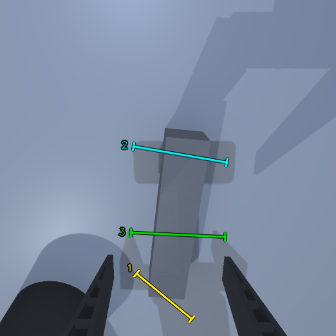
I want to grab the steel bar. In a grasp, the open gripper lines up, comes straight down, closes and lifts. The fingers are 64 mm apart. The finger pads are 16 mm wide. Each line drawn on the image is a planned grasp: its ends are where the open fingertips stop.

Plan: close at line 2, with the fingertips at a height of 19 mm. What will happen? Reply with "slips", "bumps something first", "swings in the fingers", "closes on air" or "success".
swings in the fingers
